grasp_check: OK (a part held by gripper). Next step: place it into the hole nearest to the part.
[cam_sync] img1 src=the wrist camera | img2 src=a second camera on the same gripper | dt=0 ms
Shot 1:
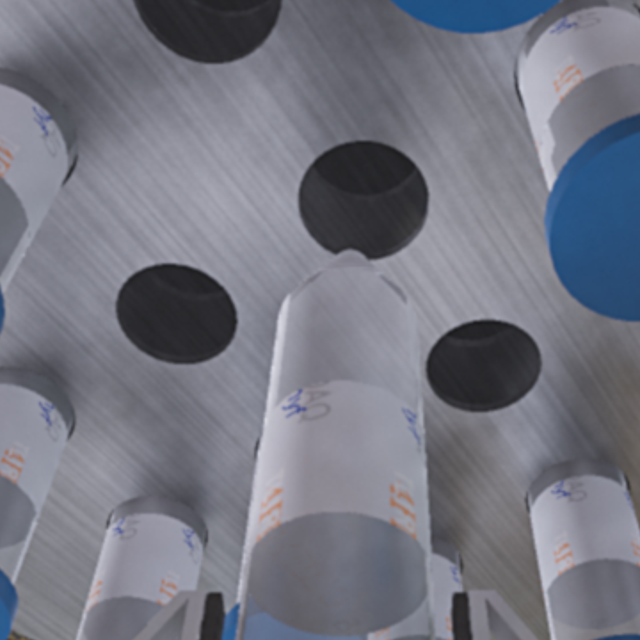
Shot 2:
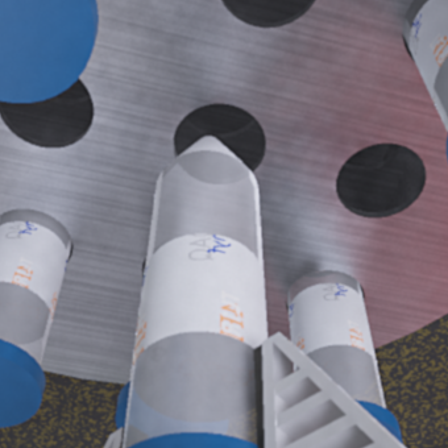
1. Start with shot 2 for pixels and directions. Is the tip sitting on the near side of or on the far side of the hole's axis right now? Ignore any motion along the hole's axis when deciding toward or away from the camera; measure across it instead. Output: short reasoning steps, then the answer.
Shot 2: tip at (208, 146), hole at (219, 145)
Shot 1: tip at (350, 263), hole at (363, 203)
Let g be the gap along the axis, d the offset away from shot 2's camera, and s the offset to the right in shot 2
s ≈ -3.1 mm
In shot 2 it looks 0.3 mm out along the axis: 0.51 g + 0.86 d + 0.01 s = 0.3
In shot 1 it looks 12.1 mm out along the axis: 0.46 g - 0.66 d - 0.6 s = 12.1
Solving: g = 12.3 mm, d = -6.9 mm
So: Near side

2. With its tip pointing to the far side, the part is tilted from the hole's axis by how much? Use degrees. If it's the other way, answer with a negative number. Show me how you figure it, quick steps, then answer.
If it were straight, the part would be seen about 31° from end-on
It's seen about 31° from end-on
Its rear end leans 31 - 31 = 0°
So: 0

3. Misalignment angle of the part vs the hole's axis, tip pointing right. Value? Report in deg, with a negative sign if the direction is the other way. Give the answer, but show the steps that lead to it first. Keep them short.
Tip at (208, 146)
50 mm back along its center line: (204, 262)
If it were straight, that would be at (204, 262)
The difference has a component of 0.0 px right
At about 4.46 px/mm, that's 0.0 / 4.46 = 0.0 mm
Its rear end leans asin(0.0 / 50) = 0° that way
So: 0
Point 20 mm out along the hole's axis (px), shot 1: (362, 251)
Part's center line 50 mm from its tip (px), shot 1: (344, 420)
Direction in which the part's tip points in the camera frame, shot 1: [0.00, -0.65, 0.76]
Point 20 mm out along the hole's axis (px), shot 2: (219, 183)
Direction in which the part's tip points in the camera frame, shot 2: [0.00, -0.65, 0.76]
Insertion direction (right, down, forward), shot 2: [0.00, -0.65, 0.76]
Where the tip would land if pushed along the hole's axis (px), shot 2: (209, 124)
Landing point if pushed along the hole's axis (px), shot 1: (351, 234)

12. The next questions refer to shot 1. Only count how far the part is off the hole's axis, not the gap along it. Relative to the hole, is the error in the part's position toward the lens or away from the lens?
Away from the lens
